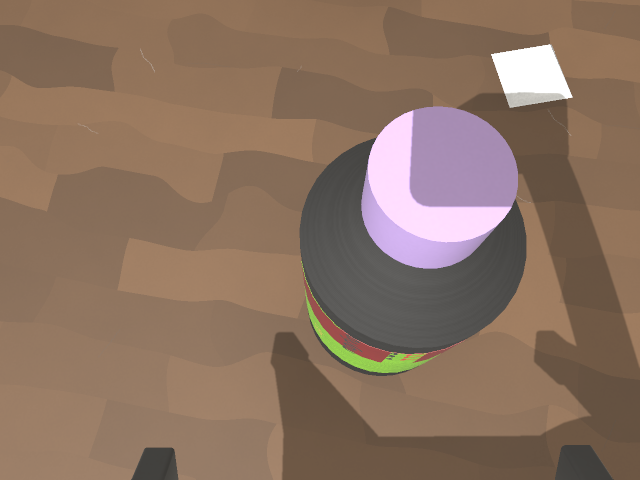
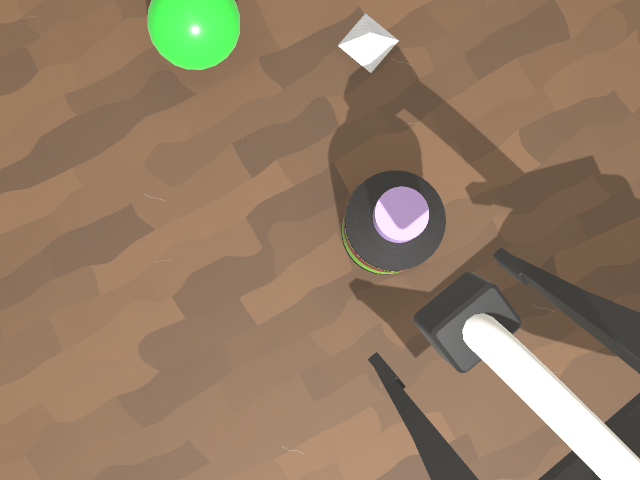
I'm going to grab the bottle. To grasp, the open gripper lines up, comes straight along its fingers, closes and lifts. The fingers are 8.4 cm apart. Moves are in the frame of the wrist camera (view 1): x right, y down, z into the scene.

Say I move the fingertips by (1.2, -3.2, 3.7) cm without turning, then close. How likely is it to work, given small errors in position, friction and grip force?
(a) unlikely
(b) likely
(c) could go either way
b

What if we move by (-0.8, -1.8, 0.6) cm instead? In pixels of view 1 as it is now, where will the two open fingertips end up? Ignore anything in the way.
(148, 376) and (510, 374)

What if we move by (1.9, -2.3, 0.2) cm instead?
(262, 359) and (636, 357)
